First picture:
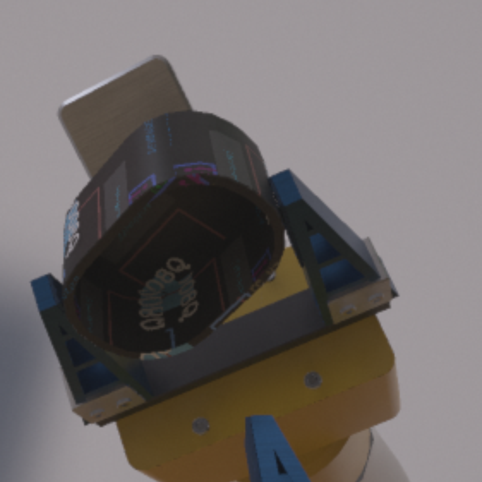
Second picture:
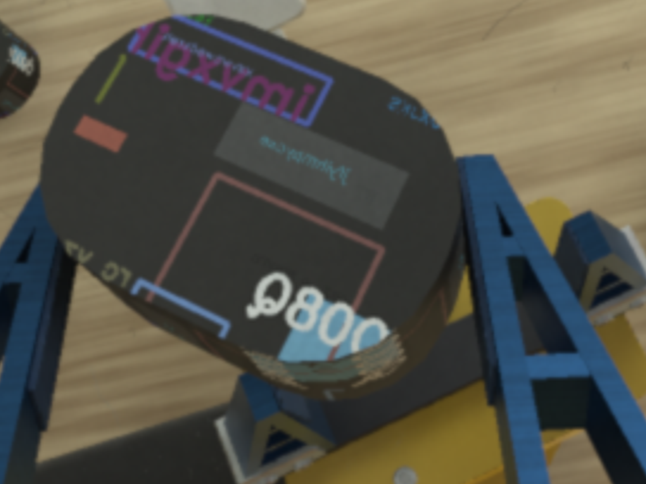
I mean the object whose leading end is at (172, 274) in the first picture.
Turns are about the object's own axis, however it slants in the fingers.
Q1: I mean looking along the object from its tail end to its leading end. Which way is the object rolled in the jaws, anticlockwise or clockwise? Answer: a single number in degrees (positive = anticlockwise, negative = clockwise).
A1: -29
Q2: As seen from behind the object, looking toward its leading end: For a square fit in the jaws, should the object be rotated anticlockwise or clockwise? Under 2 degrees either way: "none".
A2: Anticlockwise
